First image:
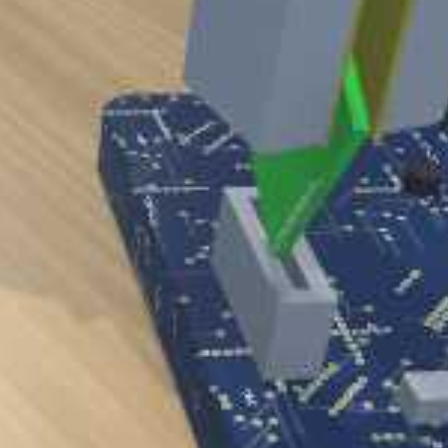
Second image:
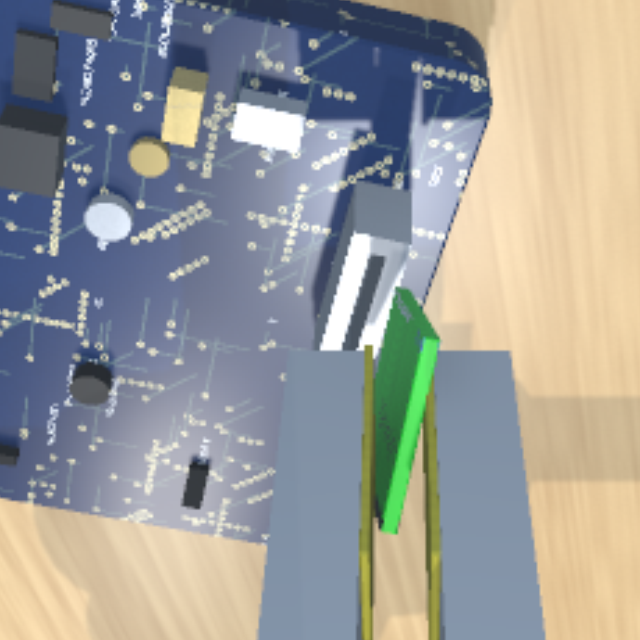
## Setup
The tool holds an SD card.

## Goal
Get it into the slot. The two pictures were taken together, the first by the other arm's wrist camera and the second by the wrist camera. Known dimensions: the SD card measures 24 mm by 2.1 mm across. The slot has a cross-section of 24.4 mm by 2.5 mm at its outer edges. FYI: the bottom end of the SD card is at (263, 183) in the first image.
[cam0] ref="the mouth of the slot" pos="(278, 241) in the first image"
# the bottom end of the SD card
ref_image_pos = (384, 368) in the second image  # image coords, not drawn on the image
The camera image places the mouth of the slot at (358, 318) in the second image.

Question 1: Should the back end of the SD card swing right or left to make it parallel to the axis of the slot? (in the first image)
left
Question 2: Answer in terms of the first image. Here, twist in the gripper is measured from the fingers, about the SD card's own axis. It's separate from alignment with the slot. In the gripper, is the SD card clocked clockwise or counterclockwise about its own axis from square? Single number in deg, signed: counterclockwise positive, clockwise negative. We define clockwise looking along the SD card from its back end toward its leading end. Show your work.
Across its leading end, its midline runs from (255, 183) to (270, 183)
Square in the fingers, that would run from (256, 185) to (269, 181)
So it's rolled about 13° clockwise
Answer: -13
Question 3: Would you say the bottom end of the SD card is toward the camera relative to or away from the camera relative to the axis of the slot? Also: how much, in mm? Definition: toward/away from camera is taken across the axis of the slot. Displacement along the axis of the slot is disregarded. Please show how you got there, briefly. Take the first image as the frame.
The first image: leading end at (263, 183), slot at (278, 241)
The second image: leading end at (384, 368), slot at (358, 318)
Let g be the gap along the axis, d the offset away from the first image's camera, and s the offset to the right in the first image
s ≈ -3.8 mm
In the first image it looks 7.5 mm out along the axis: 0.85 g + 0.53 d + 0.01 s = 7.5
In the second image it looks 4.0 mm across the axis (right is positive): -0.56 d - 0.83 s = 4.0
Solving: g = 9.8 mm, d = -1.5 mm
Answer: 1.5 mm toward
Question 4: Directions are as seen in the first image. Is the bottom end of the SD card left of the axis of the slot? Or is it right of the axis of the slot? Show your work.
Leading end at (263, 183), slot at (278, 241)
Gap along the axis ≈ 9.8 mm
Pushed straight in, it lands at (251, 241)
Its miss has a component of 26.1 px left
Scale that way ≈ 6.91 px/mm
Offset = 26.1 / 6.91 = 3.8 mm
Answer: left
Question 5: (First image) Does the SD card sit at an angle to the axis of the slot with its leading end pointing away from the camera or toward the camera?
away
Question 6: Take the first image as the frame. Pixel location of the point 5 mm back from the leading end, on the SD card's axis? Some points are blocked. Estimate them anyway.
(273, 164)
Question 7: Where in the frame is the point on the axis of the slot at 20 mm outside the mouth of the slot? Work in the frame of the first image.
(304, 118)
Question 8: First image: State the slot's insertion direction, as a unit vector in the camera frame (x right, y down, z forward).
[-0.06, 0.74, 0.67]
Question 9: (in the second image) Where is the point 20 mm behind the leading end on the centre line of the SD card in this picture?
(399, 408)
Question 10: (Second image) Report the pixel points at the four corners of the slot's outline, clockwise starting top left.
(369, 253), (386, 257), (348, 378), (332, 375)
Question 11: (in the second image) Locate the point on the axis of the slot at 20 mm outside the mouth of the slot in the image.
(355, 412)
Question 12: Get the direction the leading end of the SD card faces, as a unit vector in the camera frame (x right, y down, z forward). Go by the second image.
[-0.05, -0.17, 0.98]
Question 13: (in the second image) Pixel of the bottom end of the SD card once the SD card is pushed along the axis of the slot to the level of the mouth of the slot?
(384, 324)
